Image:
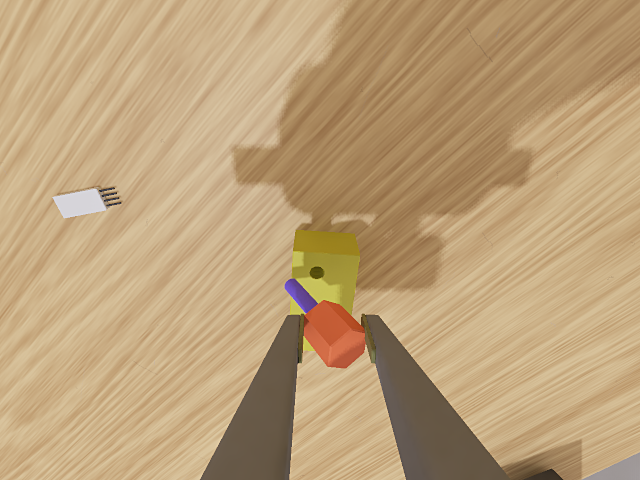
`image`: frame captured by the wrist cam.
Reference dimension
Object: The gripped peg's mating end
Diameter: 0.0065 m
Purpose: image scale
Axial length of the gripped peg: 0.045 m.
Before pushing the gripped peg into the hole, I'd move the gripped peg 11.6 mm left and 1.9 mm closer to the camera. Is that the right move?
No. That move goes the wrong way. Tilt the gripped peg's back end 30° left, pivoting on its leading end. Shift the gripped peg 11.6 mm right and 1.9 mm closer to the camera. Then guide it straight in.
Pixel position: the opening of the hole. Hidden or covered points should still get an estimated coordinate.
(316, 273)
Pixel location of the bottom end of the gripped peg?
(290, 284)
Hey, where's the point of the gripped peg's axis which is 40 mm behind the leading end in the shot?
(340, 340)
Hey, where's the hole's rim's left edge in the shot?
(309, 272)
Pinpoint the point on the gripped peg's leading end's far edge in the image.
(290, 290)
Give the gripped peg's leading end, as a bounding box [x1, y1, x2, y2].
[284, 278, 297, 290]
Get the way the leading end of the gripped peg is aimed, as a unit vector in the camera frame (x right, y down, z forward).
[-0.51, -0.41, 0.76]
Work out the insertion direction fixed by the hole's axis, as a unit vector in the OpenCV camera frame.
[-0.01, -0.43, 0.90]
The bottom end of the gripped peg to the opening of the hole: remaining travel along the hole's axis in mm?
8.2 mm
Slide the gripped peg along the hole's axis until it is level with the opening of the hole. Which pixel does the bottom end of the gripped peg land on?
(292, 275)
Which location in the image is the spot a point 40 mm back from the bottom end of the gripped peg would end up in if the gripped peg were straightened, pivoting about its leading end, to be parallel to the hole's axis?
(283, 348)
